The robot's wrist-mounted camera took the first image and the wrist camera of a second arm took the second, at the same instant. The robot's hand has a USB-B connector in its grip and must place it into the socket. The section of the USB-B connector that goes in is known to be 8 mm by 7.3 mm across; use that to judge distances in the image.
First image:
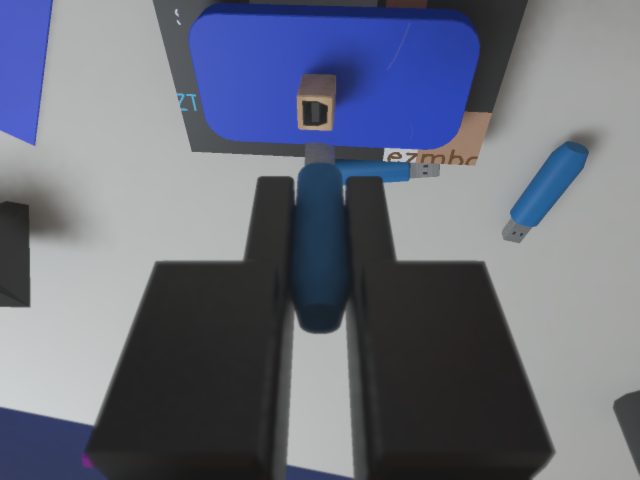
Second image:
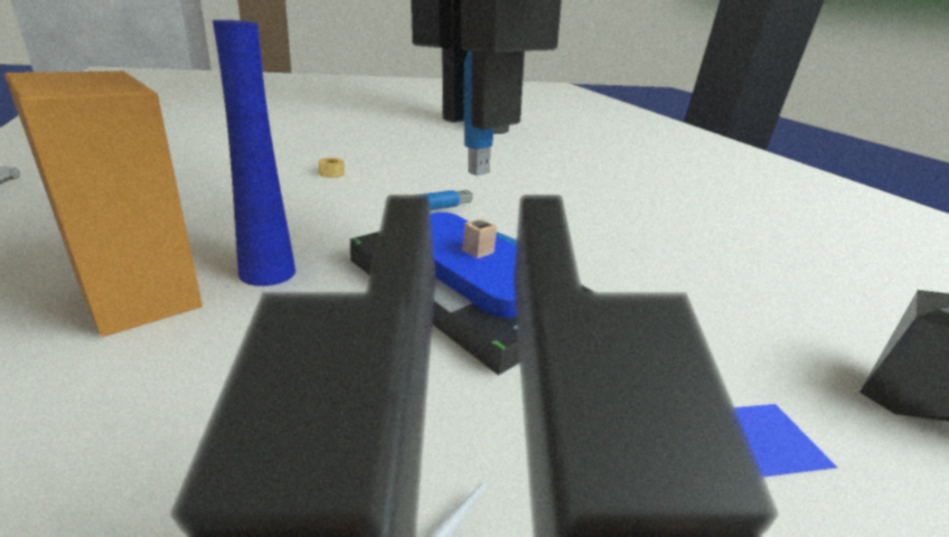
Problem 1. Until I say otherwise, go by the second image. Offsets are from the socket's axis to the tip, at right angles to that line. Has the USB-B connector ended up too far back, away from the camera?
Yes
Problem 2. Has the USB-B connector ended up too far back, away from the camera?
Yes
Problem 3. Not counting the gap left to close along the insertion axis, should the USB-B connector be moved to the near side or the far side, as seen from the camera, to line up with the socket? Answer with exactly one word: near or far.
near
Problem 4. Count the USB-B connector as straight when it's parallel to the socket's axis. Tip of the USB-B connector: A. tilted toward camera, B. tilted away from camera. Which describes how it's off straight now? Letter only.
A
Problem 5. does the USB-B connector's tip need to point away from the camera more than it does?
yes
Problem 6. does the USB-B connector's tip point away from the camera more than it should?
no
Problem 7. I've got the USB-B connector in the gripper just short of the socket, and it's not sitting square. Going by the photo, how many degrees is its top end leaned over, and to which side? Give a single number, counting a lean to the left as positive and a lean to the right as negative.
4°
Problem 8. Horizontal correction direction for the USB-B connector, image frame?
right
